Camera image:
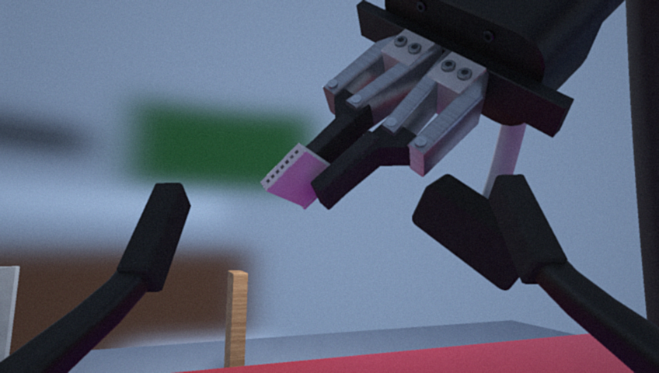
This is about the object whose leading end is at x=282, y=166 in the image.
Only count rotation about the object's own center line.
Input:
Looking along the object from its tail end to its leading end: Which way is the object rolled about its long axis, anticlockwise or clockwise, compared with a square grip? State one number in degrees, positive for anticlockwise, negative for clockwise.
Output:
+9
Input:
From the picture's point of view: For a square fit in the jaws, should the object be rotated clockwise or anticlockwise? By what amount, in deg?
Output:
Anticlockwise, 9°
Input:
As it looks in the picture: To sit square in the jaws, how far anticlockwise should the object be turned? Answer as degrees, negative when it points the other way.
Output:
+9
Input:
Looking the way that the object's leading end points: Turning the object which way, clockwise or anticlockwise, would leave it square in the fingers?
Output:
Clockwise
